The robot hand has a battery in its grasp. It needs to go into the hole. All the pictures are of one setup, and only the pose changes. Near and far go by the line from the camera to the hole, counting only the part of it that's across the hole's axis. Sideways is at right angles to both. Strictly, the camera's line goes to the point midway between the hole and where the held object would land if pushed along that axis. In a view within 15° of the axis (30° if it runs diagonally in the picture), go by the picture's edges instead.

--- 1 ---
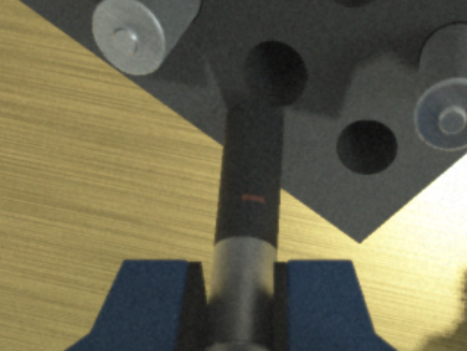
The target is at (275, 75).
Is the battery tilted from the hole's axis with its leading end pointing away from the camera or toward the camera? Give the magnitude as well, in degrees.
Toward, 14.6 deg

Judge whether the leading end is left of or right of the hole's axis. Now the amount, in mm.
0.0 mm

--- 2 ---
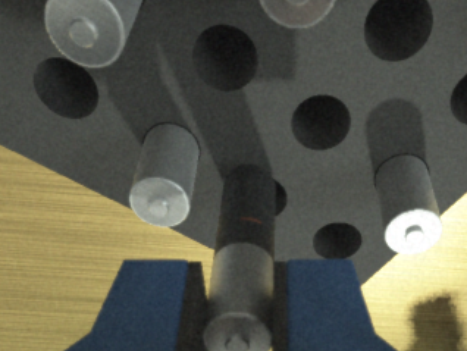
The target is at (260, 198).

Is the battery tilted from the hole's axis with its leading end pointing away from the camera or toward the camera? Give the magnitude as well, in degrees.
Away, 5.9 deg

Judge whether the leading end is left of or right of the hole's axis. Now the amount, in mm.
Left, 2.4 mm

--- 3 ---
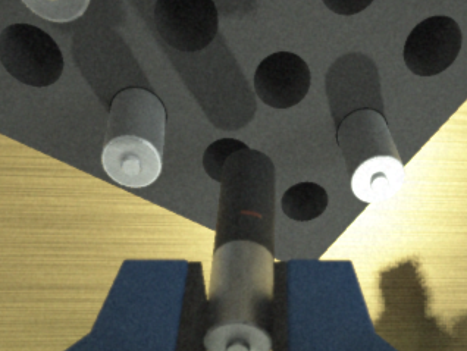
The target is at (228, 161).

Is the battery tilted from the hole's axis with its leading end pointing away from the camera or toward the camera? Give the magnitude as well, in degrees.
Toward, 0.5 deg

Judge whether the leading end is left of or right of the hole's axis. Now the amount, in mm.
Right, 4.1 mm

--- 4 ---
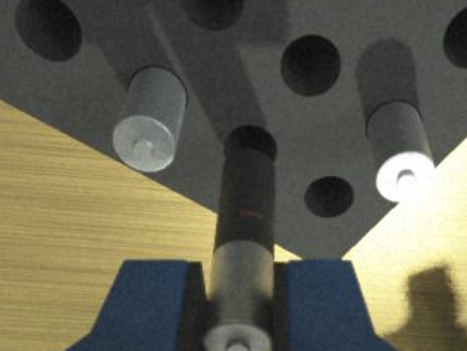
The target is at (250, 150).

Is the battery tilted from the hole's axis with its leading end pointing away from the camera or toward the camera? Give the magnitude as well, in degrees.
0.0 deg

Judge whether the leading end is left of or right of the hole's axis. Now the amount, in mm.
0.0 mm

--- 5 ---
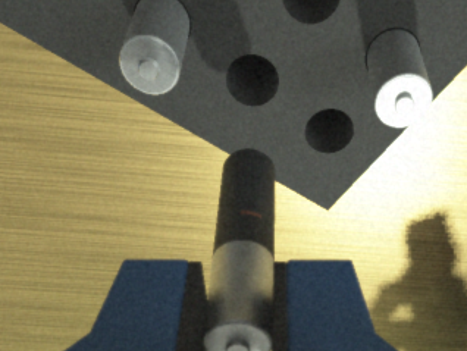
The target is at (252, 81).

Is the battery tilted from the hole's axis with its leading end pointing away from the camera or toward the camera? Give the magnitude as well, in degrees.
Away, 1.9 deg

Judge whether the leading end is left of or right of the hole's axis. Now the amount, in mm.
Right, 0.5 mm

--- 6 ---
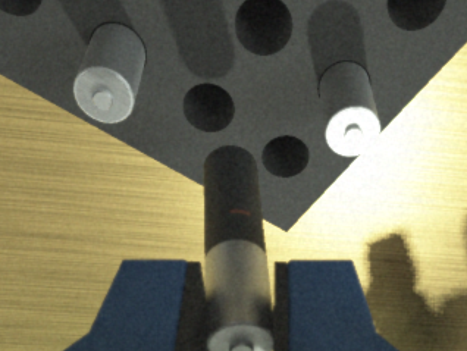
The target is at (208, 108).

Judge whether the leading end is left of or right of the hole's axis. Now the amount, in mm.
Right, 5.2 mm
